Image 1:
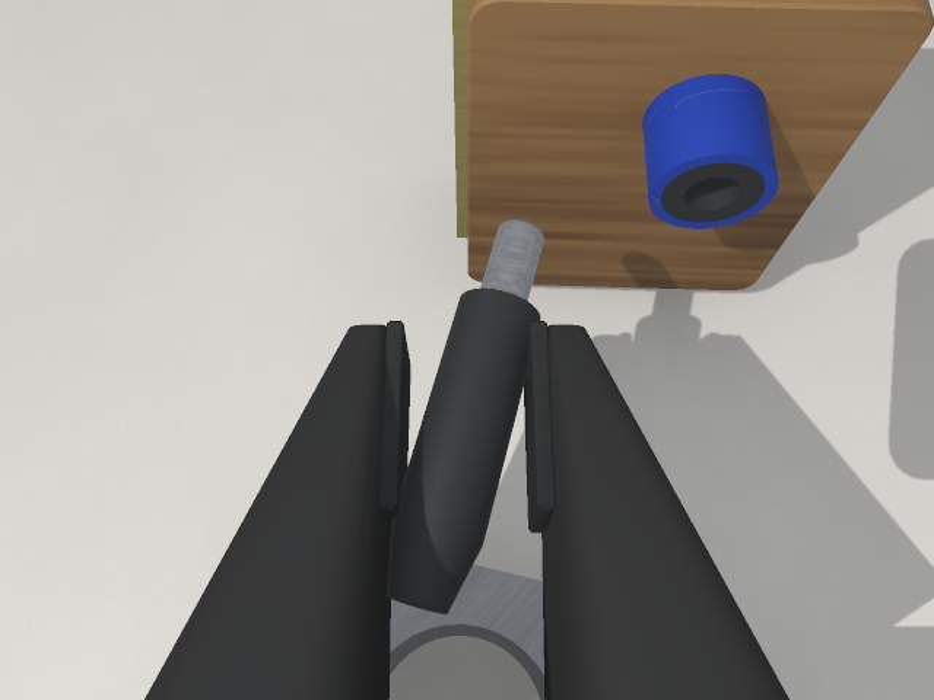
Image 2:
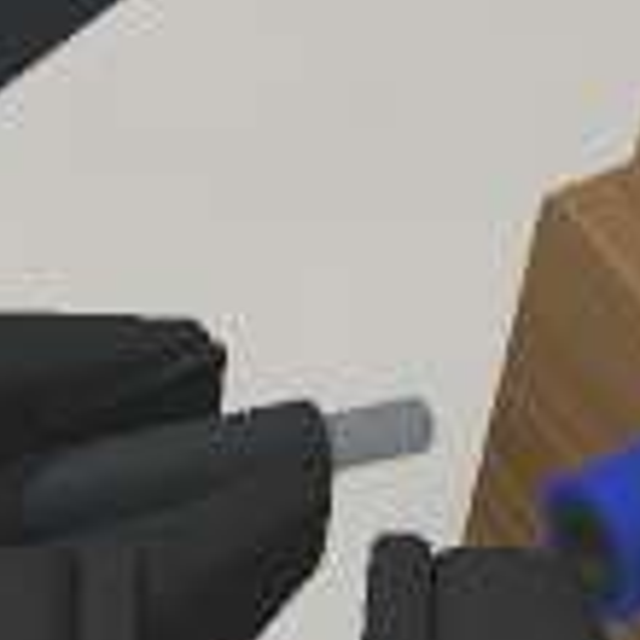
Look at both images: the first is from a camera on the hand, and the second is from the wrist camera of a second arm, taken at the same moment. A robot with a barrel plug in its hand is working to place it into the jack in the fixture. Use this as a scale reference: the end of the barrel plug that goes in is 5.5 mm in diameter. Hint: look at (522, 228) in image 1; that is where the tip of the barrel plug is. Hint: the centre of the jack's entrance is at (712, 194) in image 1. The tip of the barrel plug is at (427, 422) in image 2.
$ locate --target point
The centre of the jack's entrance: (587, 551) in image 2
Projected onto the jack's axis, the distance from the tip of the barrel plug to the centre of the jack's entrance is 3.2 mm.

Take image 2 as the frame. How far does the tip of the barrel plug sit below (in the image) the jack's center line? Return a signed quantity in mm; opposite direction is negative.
-16.9
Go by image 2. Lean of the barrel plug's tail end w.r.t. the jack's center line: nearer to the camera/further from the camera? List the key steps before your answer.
If it were straight, the barrel plug would be seen about 65° from end-on
It's seen about 73° from end-on
Its tail end leans 73 - 65 = 8° further from the camera, so its tip points nearer to the camera
=> further
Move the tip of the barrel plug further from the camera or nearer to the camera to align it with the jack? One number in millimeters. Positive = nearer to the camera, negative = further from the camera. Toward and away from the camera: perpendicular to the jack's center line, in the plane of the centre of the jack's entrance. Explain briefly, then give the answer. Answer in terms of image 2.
Image 2: tip at (427, 422), jack at (587, 551)
Image 1: tip at (522, 228), jack at (712, 194)
Let g be the gap along the axis, d the offset away from image 2's camera, and s the offset downward in image 2
s ≈ -16.9 mm
In image 2 it looks 8.6 mm out along the axis: 0.89 g + 0.45 d + 0.02 s = 8.6
In image 1 it looks -21.2 mm across the axis (right is positive): -0.76 d + 0.65 s = -21.2
Solving: g = 3.2 mm, d = 13.4 mm
=> 13.4
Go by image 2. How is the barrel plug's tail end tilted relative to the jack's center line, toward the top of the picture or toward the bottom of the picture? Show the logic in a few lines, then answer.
Tip at (427, 422)
30 mm back along its center line: (122, 486)
If it were straight, that would be at (151, 540)
The difference has a component of 63.2 px toward the top of the picture
At about 10.91 px/mm, that's 63.2 / 10.91 = 5.8 mm
Its tail end leans asin(5.8 / 30) = 11° that way, so its tip points toward the bottom of the picture
=> up
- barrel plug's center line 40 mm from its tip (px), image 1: (426, 570)
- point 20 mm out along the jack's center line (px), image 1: (731, 354)
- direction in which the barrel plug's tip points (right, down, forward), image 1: [0.26, -0.88, 0.39]
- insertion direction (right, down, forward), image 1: [0.03, -0.91, 0.41]
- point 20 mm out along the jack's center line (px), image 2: (402, 636)
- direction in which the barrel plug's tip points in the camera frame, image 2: [0.95, -0.21, 0.22]
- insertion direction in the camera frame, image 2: [0.86, -0.39, 0.34]
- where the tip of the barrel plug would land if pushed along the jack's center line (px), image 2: (454, 410)
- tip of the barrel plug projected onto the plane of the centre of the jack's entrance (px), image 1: (522, 206)
